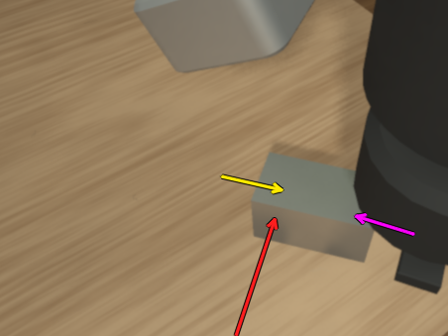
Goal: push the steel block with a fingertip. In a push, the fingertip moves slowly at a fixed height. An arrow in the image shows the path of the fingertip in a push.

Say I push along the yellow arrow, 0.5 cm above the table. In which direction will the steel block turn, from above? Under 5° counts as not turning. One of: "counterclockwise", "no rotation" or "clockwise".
clockwise

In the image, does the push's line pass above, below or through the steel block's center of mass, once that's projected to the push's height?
Above it

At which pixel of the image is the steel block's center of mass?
[316, 207]
